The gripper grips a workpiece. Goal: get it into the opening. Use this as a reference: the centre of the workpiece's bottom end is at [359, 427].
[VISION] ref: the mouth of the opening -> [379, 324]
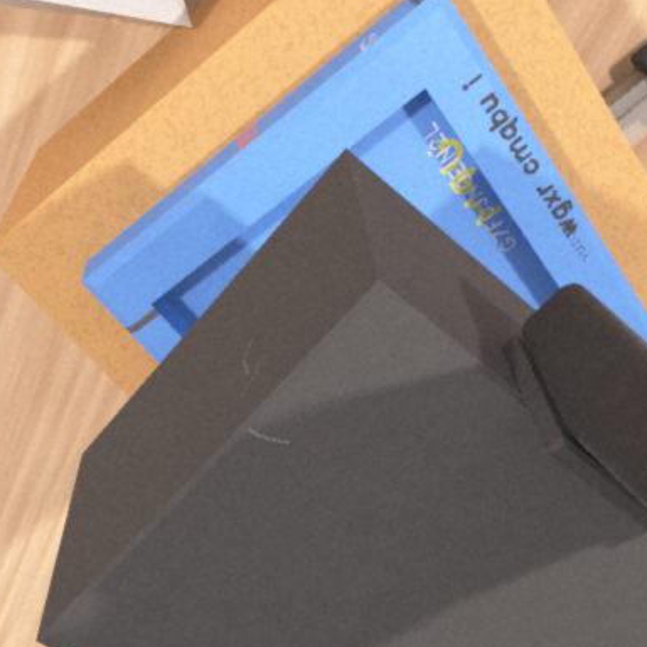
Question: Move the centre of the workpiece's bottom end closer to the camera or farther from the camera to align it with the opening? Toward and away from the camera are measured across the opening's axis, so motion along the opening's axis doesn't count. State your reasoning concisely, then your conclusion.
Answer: Leading end at [359, 427], opening at [379, 324]
Gap along the axis ≈ 41.9 mm
Pushed straight in, it lands at [330, 311]
Its miss has a component of 27.2 px closer to the camera
Scale that way ≈ 5.01 px/mm
Offset = 27.2 / 5.01 = 5.4 mm
Final answer: Farther
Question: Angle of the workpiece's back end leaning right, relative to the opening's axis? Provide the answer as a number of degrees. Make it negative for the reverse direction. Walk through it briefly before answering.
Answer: Leading end at [359, 427]
30 mm back along its center line: [380, 557]
If it were straight, that would be at [390, 550]
The difference has a component of 11.4 px left
At about 8.23 px/mm, that's 11.4 / 8.23 = 1.4 mm
Its back end leans asin(1.4 / 30) = 3° that way, so its leading end points right
Final answer: -3
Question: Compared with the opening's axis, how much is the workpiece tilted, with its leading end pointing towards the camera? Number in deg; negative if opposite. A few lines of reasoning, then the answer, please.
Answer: If it were straight, the workpiece would be seen about 31° from end-on
It's seen about 32° from end-on
Its back end leans 32 - 31 = 1° farther from the camera, so its leading end points closer to the camera
Final answer: 1
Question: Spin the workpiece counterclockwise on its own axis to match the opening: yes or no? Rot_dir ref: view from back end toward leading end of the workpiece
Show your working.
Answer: Across its leading end, its midline runs from [237, 545] to [503, 287]
Matched to the opening, that would run from [210, 523] to [530, 317]
So it's rolled about 12° counterclockwise
Final answer: No
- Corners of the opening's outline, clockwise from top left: [150, 304], [425, 87], [598, 344], [342, 511]
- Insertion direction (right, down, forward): [-0.04, -0.54, 0.84]
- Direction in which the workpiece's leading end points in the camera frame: [0.00, -0.57, 0.82]
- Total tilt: 3°
